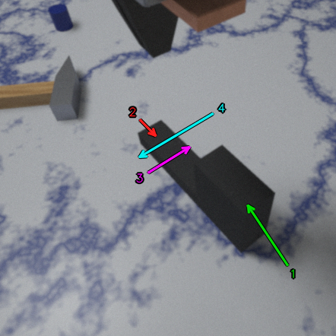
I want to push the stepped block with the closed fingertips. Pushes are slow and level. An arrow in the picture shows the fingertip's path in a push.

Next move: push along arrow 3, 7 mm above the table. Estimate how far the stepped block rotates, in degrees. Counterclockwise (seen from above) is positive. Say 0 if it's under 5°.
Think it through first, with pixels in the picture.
The push goes from [148, 172] to [189, 147].
In the picture, it goes mostly right.
The center of mass is at [213, 186]. Projected to the push's height, it's at [213, 197].
The push's line passes above the center of mass.
Pushing right, above the center of mass, turns it clockwise.
Answer: -37
